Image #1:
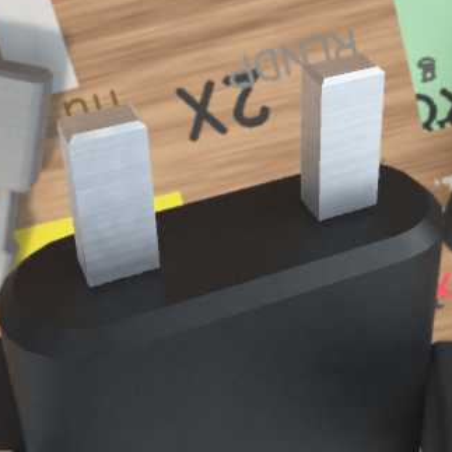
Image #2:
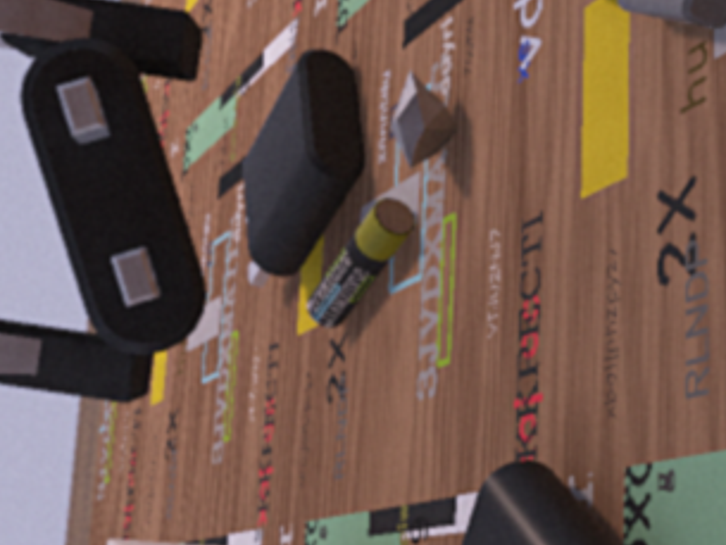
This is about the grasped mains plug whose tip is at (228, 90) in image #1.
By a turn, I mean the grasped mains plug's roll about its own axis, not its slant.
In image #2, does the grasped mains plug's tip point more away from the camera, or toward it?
toward

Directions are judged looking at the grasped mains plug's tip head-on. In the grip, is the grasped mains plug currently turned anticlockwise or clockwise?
anticlockwise

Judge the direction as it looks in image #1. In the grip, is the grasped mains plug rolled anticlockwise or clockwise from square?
anticlockwise
